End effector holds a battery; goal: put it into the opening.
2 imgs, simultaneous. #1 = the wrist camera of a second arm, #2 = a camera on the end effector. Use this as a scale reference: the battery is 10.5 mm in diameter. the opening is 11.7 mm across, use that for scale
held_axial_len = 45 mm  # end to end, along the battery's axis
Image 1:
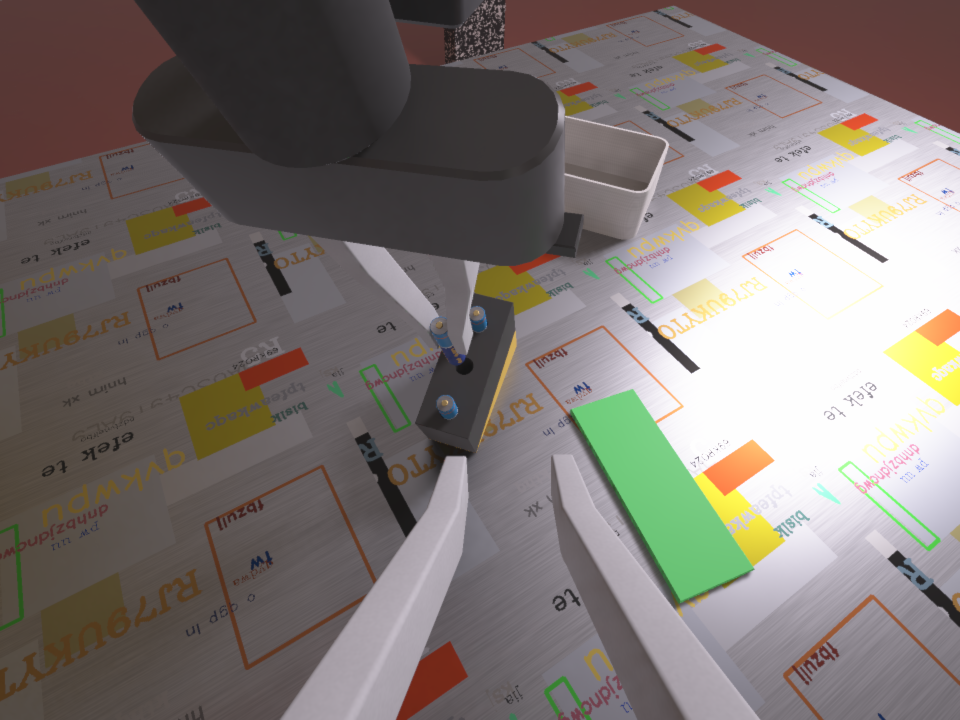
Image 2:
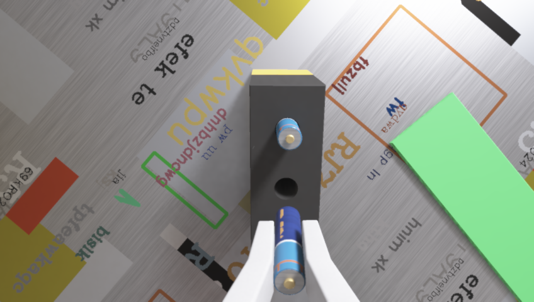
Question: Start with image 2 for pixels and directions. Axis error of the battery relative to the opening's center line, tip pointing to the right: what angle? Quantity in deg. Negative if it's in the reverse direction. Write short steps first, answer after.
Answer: Tip at (287, 216)
30 mm back along its center line: (288, 257)
If it were straight, that would be at (293, 256)
The difference has a component of 4.7 px to the left
At about 2.81 px/mm, that's 4.7 / 2.81 = 1.7 mm
Its rear end leans asin(1.7 / 30) = 3° that way, so its tip points to the right
So: +3
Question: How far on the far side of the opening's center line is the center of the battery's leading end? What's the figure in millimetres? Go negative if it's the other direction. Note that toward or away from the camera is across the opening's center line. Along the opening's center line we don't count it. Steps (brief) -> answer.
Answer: Image 2: tip at (287, 216), opening at (286, 188)
Image 1: tip at (456, 357), opening at (464, 366)
Let g be the gap along the axis, d the offset away from image 2's camera, and s the offset to the right in image 2
s ≈ -1.2 mm
In image 2 it looks 12.1 mm out along the axis: 0.39 g + 0.92 d + 0.01 s = 12.1
In image 1 it looks 6.4 mm out along the axis: 0.36 g - 0.82 d - 0.44 s = 6.4
Solving: g = 23.6 mm, d = 3.2 mm
So: +3.2
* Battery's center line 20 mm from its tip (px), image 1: (449, 344)
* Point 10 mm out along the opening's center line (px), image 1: (462, 360)
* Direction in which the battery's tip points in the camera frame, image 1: [0.15, 0.35, 0.92]
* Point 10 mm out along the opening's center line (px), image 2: (287, 197)
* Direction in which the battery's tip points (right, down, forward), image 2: [0.04, -0.31, 0.95]
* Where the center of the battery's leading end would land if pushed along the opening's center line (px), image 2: (284, 194)
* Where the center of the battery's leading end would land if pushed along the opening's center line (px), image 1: (461, 370)
